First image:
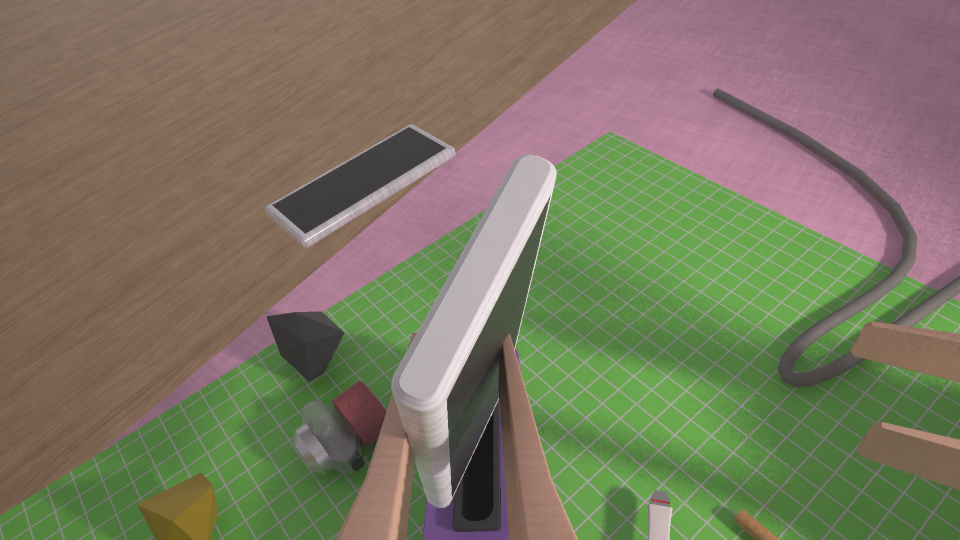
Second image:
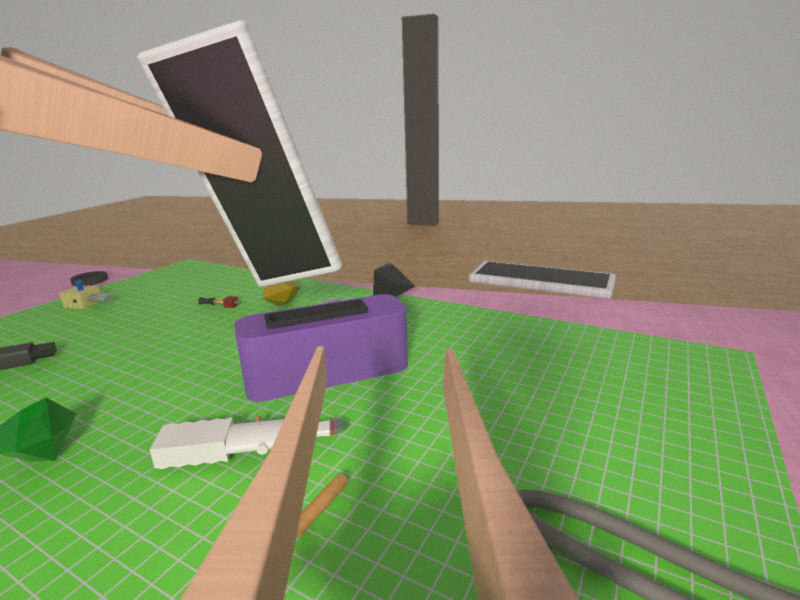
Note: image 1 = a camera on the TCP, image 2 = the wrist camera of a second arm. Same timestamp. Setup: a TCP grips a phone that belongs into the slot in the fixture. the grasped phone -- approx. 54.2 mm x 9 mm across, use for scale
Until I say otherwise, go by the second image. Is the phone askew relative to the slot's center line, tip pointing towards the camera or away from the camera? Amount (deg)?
away, 11°
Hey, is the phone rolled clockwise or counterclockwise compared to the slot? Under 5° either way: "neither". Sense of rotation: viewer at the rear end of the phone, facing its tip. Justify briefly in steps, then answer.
Across its tip, its midline runs from (262, 284) to (340, 268)
Matched to the slot, that would run from (260, 293) to (339, 259)
So it's rolled about 25° clockwise
Answer: clockwise
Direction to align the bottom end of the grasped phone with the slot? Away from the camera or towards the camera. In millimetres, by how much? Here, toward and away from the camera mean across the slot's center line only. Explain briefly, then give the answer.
The second image: tip at (300, 276), slot at (316, 310)
The first image: tip at (468, 434), slot at (477, 447)
Let g be the gap along the axis, d the offset away from the second image's camera, and s the offset to the right in the second image
s ≈ -7.3 mm
In the second image it looks 21.4 mm out along the axis: 0.93 g + 0.37 d = 21.4
In the first image it looks -1.9 mm across the axis (right is positive): -0.93 d + 0.36 s = -1.9
Solving: g = 23.3 mm, d = -0.8 mm
Answer: away, 0.8 mm
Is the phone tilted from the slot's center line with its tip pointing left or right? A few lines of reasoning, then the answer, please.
Tip at (300, 276)
50 mm back along its center line: (265, 201)
If it were straight, that would be at (290, 192)
The difference has a component of 25.3 px left
At about 1.85 px/mm, that's 25.3 / 1.85 = 13.7 mm
Its rear end leans asin(13.7 / 50) = 16° that way, so its tip points right
Answer: right
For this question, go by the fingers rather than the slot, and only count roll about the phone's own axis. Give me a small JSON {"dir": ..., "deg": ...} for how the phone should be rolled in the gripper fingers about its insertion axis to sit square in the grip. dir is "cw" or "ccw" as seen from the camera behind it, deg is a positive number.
{"dir": "ccw", "deg": 25}
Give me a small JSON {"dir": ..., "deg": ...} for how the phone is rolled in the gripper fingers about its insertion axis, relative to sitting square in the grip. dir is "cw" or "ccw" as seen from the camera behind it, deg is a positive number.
{"dir": "cw", "deg": 25}
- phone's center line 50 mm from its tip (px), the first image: (471, 395)
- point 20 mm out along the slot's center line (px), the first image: (471, 421)
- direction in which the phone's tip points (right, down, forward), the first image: [-0.03, 0.46, 0.89]
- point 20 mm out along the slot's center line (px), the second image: (313, 280)
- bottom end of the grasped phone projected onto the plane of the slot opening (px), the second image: (304, 312)
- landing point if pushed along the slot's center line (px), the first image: (476, 465)
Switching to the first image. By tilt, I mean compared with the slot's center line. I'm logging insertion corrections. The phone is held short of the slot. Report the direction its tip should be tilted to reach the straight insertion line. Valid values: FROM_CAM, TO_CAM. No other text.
TO_CAM
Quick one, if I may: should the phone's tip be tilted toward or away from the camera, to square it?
Toward
